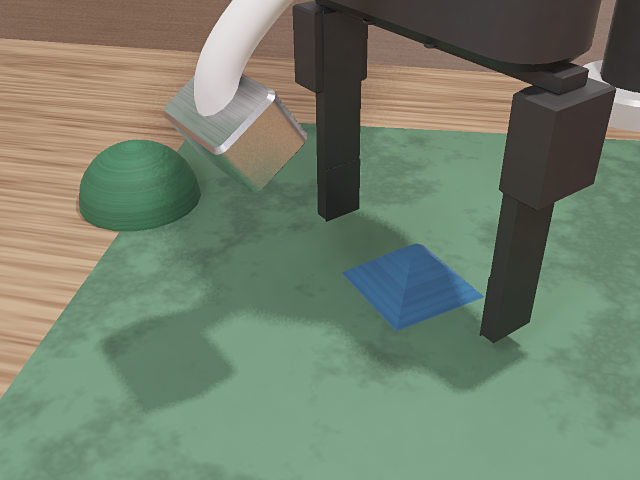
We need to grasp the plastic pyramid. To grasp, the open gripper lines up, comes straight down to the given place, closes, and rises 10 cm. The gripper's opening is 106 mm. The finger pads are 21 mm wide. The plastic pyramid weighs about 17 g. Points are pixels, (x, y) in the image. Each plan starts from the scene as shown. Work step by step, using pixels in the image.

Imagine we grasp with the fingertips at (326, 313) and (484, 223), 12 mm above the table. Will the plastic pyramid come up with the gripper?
Way in: clear.
The fingers overlap it by 7 mm from their tips.
They meet a corner or a slope.
That's too steep for friction to hold.
Answer: No.

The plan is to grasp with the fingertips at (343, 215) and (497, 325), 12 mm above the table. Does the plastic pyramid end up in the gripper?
Way in: clear.
The fingers overlap it by 8 mm from their tips.
They meet a corner or a slope.
That's too steep for friction to hold.
Answer: No.
